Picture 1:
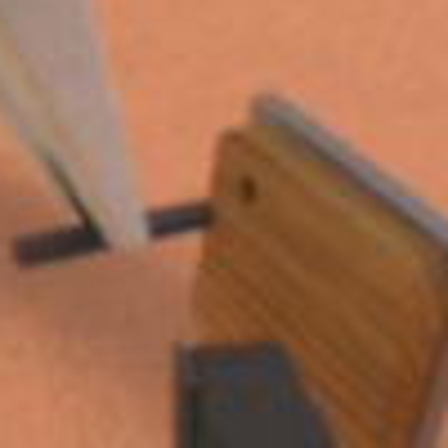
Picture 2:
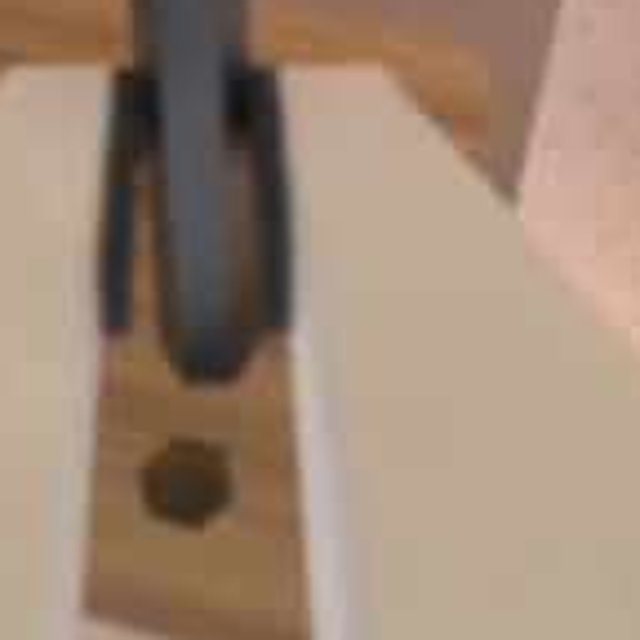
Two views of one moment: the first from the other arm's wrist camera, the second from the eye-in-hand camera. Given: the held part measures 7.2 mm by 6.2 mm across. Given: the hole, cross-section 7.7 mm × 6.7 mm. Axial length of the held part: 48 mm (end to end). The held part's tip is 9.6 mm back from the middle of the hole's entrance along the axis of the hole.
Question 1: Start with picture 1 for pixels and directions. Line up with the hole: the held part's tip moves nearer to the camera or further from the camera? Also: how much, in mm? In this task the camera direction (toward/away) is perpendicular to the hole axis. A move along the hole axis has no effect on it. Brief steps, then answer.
Picture 1: tip at [208, 212], hole at [248, 188]
Picture 2: tip at [209, 351], hole at [186, 482]
Let g be the gap along the axis, d the offset away from picture 1's camera, and s the offset downward in picture 1
s ≈ 3.6 mm
In picture 1 it looks 9.7 mm out along the axis: 0.84 g + 0.55 d = 9.7
In picture 2 it looks 2.0 mm across the axis (right is positive): 0.97 d - 0.25 s = 2.0
Solving: g = 9.6 mm, d = 3.0 mm
Final answer: 3.0 mm nearer
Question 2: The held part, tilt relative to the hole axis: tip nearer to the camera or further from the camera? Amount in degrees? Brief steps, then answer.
If it were straight, the held part would be seen about 59° from end-on
It's seen about 58° from end-on
Its rear end leans 59 - 58 = 1° nearer to the camera, so its tip points further from the camera
Final answer: 1° further
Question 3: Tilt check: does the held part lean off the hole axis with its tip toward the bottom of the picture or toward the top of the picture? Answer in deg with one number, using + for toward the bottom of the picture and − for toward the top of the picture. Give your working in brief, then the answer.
Tip at [208, 212]
30 mm back along its center line: [91, 237]
If it were straight, that would be at [90, 236]
The difference has a component of 1.3 px toward the bottom of the picture
At about 4.71 px/mm, that's 1.3 / 4.71 = 0.3 mm
Its rear end leans asin(0.3 / 30) = 1° that way, so its tip points toward the top of the picture
Final answer: -1
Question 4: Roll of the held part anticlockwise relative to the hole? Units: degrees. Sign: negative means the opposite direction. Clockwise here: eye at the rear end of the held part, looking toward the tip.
+18
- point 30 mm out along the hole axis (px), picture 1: [132, 210]
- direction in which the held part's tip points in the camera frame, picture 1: [0.89, -0.20, 0.41]
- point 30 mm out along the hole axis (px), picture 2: [177, 218]
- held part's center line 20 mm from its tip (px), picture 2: [198, 168]
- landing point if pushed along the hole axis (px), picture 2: [211, 428]
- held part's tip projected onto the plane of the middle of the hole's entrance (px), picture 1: [244, 205]
